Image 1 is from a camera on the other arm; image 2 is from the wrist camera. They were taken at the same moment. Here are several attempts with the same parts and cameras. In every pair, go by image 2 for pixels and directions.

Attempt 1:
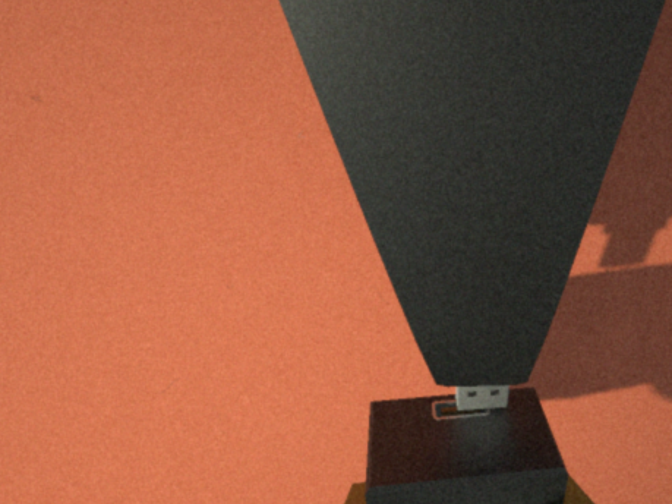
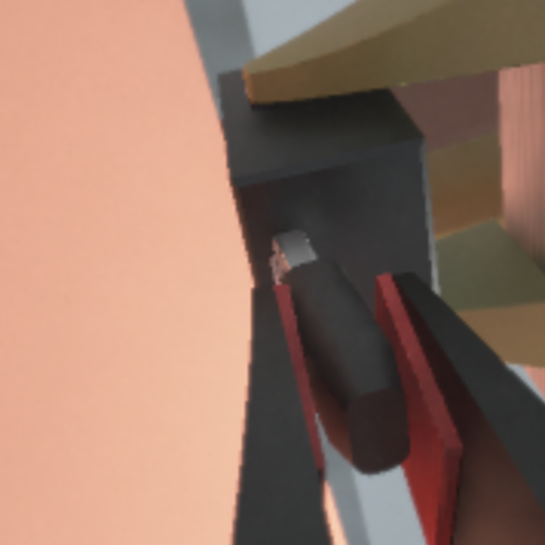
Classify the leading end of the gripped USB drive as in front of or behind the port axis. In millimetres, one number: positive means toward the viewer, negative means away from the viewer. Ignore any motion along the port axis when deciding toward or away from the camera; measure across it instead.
5.1
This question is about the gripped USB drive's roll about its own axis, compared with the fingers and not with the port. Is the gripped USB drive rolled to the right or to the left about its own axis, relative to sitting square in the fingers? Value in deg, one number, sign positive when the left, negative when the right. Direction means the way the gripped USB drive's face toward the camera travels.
6
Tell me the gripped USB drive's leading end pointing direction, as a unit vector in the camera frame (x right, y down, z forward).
[-0.19, -0.44, 0.88]

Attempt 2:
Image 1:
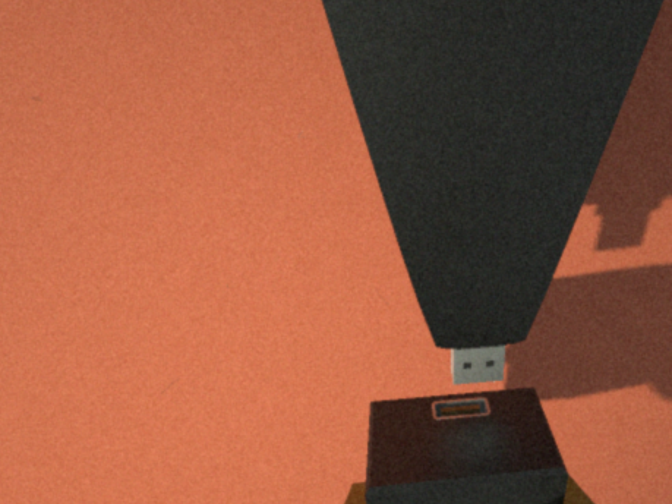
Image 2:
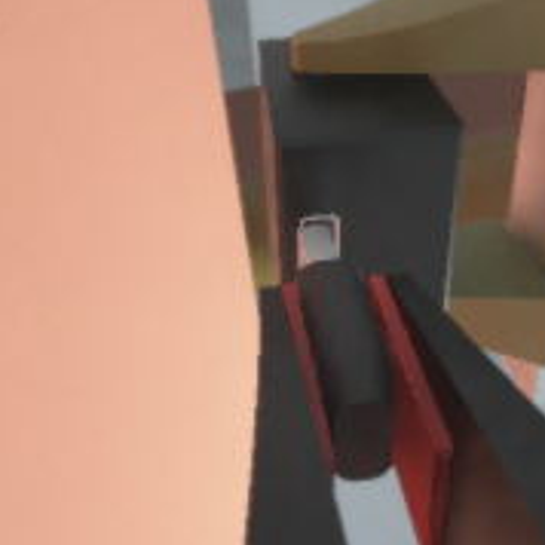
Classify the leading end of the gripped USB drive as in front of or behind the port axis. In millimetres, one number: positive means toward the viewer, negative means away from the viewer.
4.5
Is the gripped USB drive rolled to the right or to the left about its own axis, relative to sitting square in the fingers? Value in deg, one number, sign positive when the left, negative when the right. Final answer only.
0
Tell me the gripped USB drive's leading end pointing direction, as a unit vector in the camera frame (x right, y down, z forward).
[-0.06, -0.50, 0.86]
